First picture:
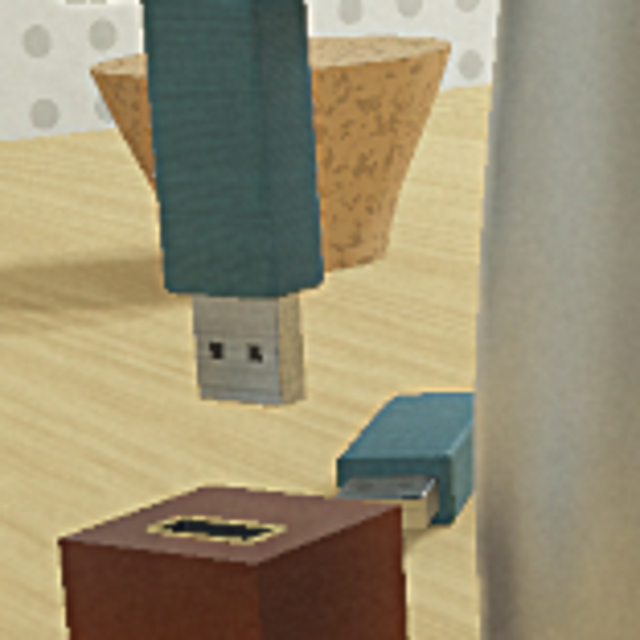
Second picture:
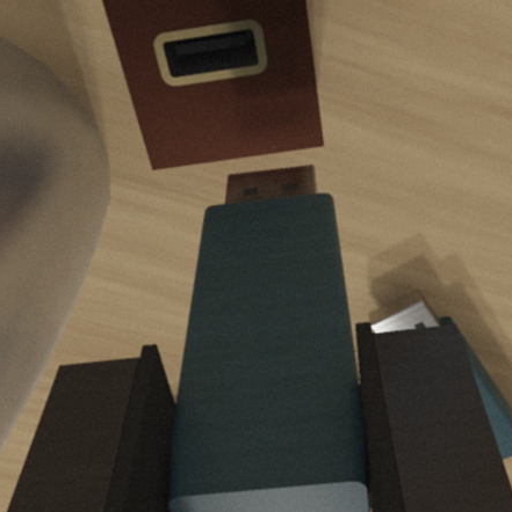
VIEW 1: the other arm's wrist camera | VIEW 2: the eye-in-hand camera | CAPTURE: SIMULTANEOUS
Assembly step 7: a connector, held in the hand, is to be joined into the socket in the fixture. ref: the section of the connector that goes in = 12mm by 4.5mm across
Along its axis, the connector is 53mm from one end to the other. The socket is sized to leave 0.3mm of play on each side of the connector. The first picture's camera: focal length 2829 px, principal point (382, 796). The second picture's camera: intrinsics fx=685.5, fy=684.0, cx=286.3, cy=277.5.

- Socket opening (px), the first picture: (215, 529)

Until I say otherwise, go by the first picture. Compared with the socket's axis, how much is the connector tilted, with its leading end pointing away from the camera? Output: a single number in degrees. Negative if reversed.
0
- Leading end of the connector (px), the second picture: (272, 182)
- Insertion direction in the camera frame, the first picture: [0.06, 0.94, 0.33]
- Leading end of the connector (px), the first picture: (252, 400)
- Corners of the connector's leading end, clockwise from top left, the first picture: (197, 400), (223, 392), (308, 400), (282, 408)
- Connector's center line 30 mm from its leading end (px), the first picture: (231, 119)
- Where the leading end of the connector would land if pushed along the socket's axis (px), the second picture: (272, 149)
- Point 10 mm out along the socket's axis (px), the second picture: (205, 80)
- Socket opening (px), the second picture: (211, 53)

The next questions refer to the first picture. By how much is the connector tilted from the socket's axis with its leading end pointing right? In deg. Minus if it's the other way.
0

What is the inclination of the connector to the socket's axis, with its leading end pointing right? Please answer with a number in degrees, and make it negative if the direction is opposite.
0

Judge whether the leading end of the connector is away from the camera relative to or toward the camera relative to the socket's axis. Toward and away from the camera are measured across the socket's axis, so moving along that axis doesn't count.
Away
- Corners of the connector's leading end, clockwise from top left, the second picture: (227, 173), (314, 163), (317, 192), (232, 201)
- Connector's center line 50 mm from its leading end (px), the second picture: (273, 489)
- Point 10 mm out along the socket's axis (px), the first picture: (207, 435)
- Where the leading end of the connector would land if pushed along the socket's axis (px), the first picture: (259, 491)
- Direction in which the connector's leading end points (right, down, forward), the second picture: [-0.02, -0.60, 0.80]

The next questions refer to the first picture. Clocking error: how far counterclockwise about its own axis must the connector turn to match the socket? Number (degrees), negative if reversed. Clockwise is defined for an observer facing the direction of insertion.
1

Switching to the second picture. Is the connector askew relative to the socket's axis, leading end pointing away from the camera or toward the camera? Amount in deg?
0°
